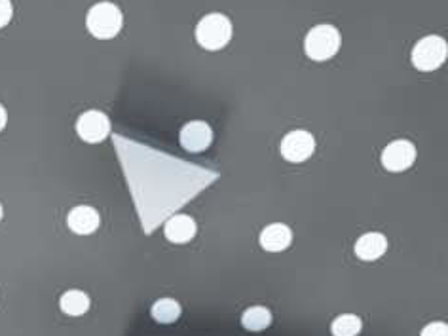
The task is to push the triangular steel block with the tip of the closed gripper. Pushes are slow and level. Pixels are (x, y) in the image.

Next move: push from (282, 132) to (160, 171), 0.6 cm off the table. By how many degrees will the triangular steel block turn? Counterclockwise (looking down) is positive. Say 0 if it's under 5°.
-36
